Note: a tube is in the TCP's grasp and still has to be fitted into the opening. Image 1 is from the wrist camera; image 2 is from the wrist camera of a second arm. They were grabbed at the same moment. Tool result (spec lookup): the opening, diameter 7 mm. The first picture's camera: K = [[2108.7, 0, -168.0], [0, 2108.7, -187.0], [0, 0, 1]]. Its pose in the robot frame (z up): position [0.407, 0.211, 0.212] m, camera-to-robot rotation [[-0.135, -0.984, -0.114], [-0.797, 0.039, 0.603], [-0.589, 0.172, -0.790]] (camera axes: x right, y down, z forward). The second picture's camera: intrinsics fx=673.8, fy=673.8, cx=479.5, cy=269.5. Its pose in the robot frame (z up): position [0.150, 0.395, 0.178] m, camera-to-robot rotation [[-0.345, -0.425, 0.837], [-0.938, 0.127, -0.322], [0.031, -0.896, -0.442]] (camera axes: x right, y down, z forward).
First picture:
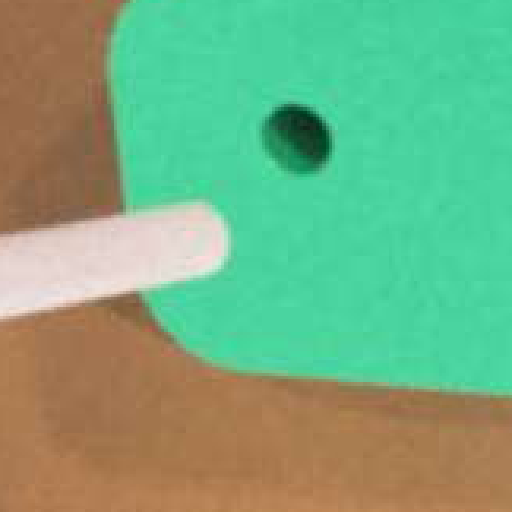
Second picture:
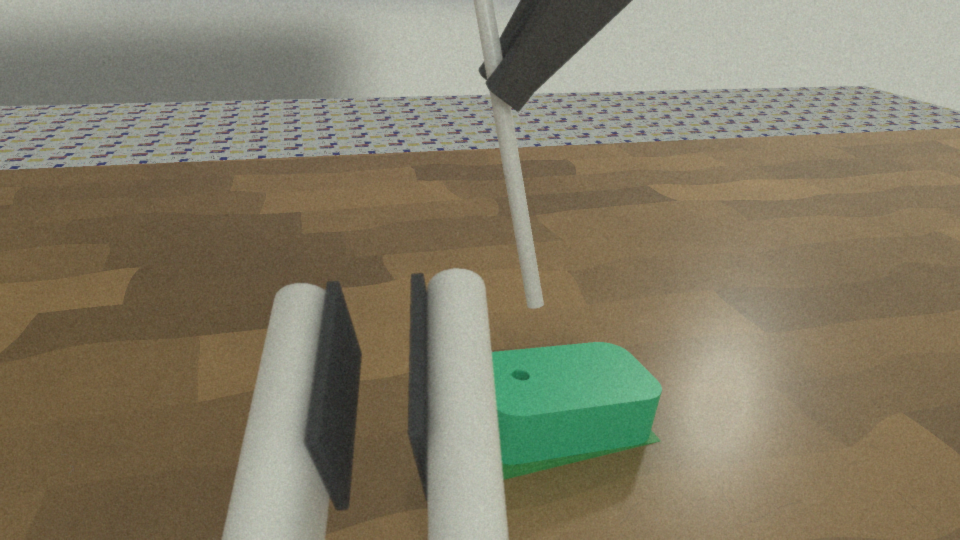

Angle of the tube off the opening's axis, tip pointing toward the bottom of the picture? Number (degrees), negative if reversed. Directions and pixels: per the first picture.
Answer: 9
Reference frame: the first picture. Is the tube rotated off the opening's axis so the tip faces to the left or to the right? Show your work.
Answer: Tip at (198, 238)
20 mm back along its center line: (48, 267)
If it were straight, that would be at (104, 324)
The difference has a component of 64.1 px to the left
At about 11.92 px/mm, that's 64.1 / 11.92 = 5.4 mm
Its rear end leans asin(5.4 / 20) = 16° that way, so its tip points to the right
Answer: right
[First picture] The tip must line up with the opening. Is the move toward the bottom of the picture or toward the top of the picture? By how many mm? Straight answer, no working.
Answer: down, 0.8 mm
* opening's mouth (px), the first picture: (295, 140)
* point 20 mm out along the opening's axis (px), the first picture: (222, 205)
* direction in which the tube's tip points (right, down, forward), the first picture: [0.72, 0.02, 0.69]
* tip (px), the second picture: (535, 305)
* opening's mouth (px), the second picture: (520, 374)
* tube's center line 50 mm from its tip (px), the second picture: (512, 173)
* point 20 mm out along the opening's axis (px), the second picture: (528, 329)
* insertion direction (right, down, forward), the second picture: [-0.12, 0.90, 0.41]
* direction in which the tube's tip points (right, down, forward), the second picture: [0.18, 0.93, 0.31]
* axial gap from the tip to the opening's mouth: 30.0 mm
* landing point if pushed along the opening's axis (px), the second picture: (523, 373)
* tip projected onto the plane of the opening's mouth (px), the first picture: (311, 135)
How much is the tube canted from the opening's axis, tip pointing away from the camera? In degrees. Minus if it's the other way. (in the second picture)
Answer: -4
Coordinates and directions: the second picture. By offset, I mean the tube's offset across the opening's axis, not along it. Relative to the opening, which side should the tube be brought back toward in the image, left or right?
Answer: Left
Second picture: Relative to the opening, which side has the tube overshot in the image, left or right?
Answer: Right
